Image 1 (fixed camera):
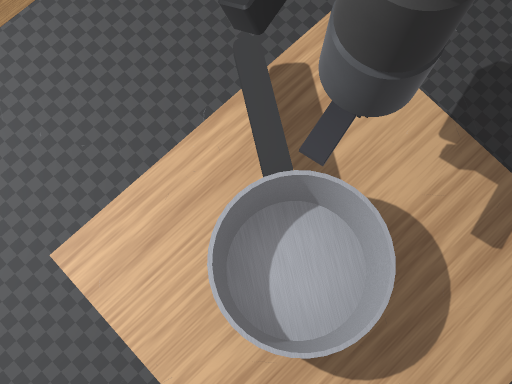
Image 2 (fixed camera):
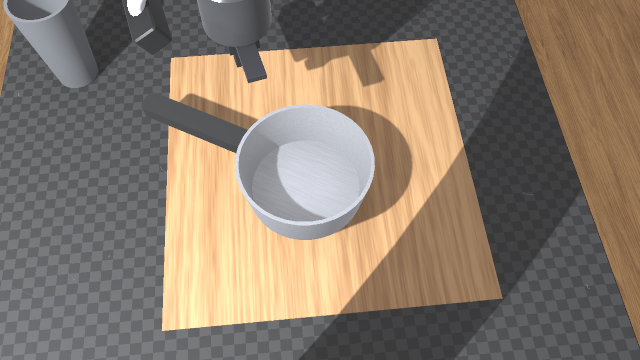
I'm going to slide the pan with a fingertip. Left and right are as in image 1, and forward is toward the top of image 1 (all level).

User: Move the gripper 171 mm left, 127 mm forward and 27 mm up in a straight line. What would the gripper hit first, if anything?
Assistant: Nothing
